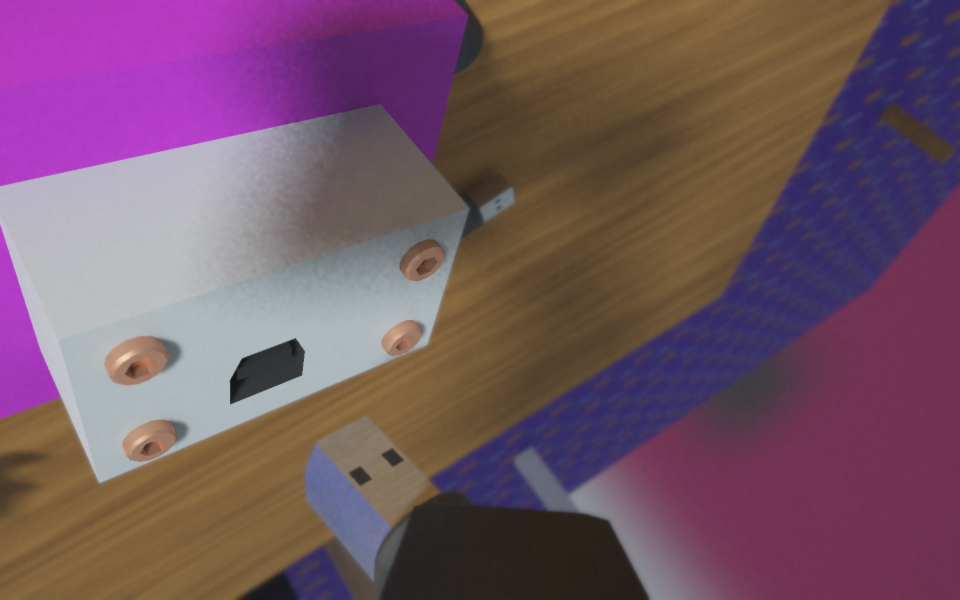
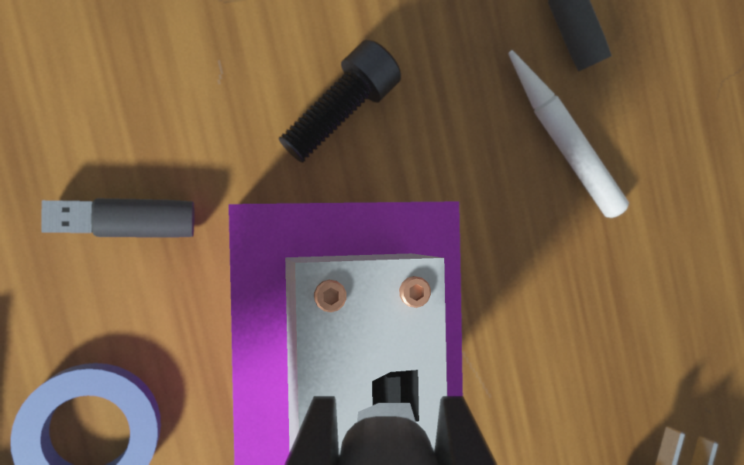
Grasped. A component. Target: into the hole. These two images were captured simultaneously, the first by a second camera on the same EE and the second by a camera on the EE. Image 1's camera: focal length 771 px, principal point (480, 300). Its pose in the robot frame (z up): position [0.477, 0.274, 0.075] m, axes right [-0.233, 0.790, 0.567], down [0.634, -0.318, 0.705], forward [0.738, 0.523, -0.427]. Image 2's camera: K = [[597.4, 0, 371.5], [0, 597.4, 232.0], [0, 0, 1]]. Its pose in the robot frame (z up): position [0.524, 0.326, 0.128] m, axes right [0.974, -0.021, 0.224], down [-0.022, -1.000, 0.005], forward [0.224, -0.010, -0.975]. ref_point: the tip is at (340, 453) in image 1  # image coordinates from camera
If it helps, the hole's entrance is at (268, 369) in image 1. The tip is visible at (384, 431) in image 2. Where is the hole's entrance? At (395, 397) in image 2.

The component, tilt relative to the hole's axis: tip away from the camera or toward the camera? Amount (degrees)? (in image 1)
Away, 11 deg
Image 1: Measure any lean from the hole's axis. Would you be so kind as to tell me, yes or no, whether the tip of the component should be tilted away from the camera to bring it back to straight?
No
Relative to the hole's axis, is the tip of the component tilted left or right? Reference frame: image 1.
Left
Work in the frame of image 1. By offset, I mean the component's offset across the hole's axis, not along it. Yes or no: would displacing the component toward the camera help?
No
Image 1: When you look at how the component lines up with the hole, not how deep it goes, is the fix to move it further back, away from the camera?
Yes
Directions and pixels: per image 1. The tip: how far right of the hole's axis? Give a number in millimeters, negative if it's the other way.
1.7
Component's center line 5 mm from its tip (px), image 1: (370, 487)
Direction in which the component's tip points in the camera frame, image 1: [-0.67, -0.52, 0.54]
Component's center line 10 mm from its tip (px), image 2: (385, 452)
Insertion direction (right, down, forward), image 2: [-0.22, 0.00, 0.97]
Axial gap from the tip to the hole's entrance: 15.2 mm
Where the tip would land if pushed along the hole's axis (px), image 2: (361, 401)
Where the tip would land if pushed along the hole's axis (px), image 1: (268, 338)
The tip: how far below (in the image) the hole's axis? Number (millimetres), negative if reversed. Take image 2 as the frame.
0.3
